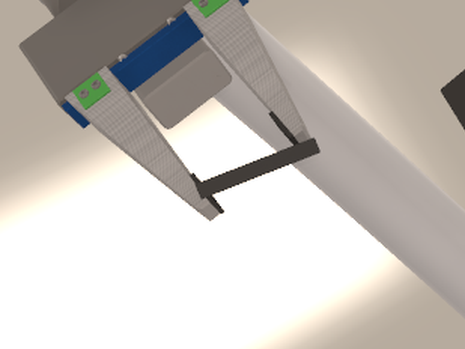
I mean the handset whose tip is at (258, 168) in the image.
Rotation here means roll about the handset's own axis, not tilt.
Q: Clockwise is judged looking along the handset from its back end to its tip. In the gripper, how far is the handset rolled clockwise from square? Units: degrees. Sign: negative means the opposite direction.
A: -16.9
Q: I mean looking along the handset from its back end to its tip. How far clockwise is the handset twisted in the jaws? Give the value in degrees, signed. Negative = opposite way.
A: -16.9
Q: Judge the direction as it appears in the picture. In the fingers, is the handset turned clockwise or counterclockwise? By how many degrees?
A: clockwise, 16.9 deg
